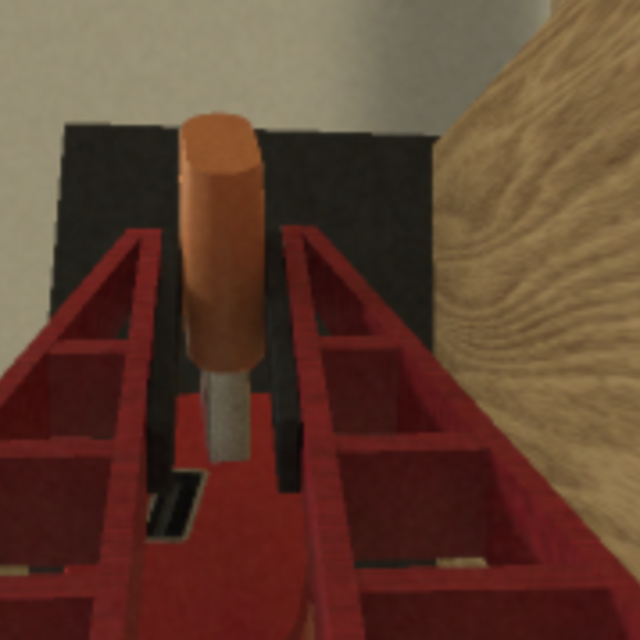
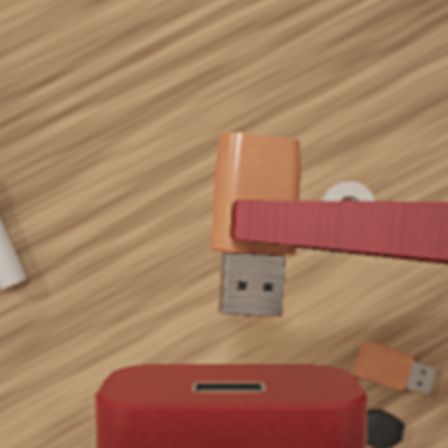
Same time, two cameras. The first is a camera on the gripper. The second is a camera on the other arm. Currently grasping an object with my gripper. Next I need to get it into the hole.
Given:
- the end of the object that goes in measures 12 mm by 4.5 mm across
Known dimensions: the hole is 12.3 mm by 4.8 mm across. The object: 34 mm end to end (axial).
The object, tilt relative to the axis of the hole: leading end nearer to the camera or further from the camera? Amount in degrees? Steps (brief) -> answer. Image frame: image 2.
If it were straight, the object would be seen about 79° from end-on
It's seen about 85° from end-on
Its back end leans 85 - 79 = 6° further from the camera, so its leading end points nearer to the camera
Answer: nearer, 6°
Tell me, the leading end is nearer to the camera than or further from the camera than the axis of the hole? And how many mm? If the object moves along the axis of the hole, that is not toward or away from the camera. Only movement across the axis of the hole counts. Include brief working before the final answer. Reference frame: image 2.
Image 2: leading end at (249, 314), hole at (228, 387)
Image 1: leading end at (224, 428), hole at (173, 504)
Let g be the gap along the axis, d the offset away from image 2's camera, and s the offset to the right in image 2
s ≈ 4.0 mm
In image 2 it looks 14.1 mm out along the axis: 0.96 g + 0.29 d = 14.1
In image 1 it looks 6.4 mm across the axis (right is positive): 0.96 d - 0.29 s = 6.4
Solving: g = 12.3 mm, d = 7.9 mm
Answer: further, 7.9 mm
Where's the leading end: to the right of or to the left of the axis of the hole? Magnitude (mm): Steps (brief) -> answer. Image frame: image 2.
Leading end at (249, 314), hole at (228, 387)
Gap along the axis ≈ 12.4 mm
Pushed straight in, it lands at (249, 375)
Its miss has a component of 20.8 px to the right
Scale that way ≈ 5.17 px/mm
Offset = 20.8 / 5.17 = 4.0 mm
Answer: right, 4.0 mm
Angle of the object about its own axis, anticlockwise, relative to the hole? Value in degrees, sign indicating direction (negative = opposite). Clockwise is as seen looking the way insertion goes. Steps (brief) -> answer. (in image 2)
Across its leading end, its midline runs from (220, 313) to (278, 315)
Matched to the hole, that would run from (219, 312) to (280, 316)
So it's rolled about 16° anticlockwise
Answer: 16
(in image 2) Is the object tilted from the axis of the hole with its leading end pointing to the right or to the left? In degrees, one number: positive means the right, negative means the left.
-3
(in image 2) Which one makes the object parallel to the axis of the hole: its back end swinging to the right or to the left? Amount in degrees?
left, 3°
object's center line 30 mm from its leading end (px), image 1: (220, 179)
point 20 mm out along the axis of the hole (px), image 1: (157, 345)
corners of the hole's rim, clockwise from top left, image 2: (196, 383), (260, 383), (262, 391), (195, 390)
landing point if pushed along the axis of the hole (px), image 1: (233, 529)
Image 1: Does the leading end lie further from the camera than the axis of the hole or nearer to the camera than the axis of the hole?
nearer
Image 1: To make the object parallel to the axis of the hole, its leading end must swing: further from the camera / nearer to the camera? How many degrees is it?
nearer, 5°
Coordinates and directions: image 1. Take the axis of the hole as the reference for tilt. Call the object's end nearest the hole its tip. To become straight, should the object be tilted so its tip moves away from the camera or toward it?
It should be tilted so its tip moves toward the camera.
